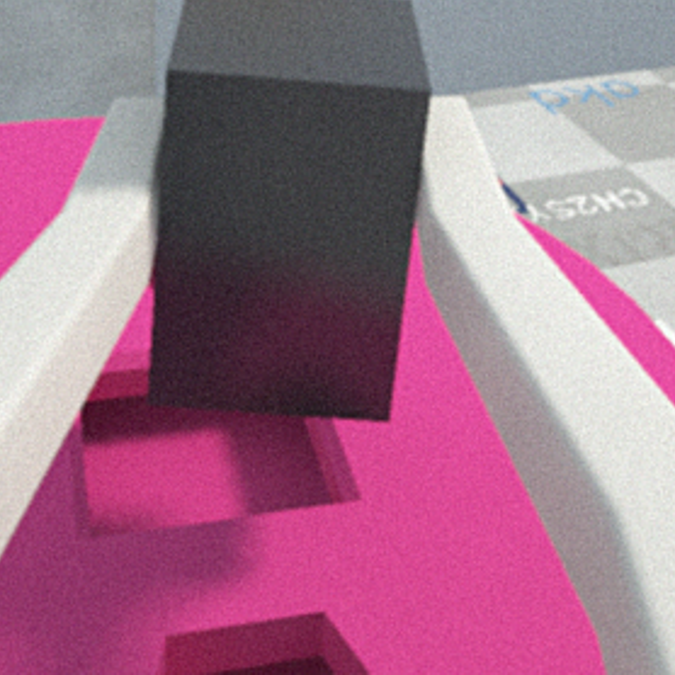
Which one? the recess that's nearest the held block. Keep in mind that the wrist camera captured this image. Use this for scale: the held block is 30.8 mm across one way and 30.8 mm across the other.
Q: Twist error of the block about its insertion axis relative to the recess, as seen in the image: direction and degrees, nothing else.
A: clockwise 13°
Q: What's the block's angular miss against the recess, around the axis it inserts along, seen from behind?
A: 13 degrees clockwise
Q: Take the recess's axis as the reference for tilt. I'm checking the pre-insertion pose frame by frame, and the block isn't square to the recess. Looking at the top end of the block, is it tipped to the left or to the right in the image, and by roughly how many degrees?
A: To the right, about 3°
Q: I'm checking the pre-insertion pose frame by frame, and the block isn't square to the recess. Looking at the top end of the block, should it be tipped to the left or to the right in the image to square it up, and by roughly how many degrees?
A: To the left, about 3°
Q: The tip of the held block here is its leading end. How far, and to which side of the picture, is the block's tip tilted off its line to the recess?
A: 3° to the left
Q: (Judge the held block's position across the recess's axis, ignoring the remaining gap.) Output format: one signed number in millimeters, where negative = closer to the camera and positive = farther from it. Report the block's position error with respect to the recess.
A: -8.7
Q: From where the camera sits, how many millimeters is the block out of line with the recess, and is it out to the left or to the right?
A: 9.7 mm, to the right
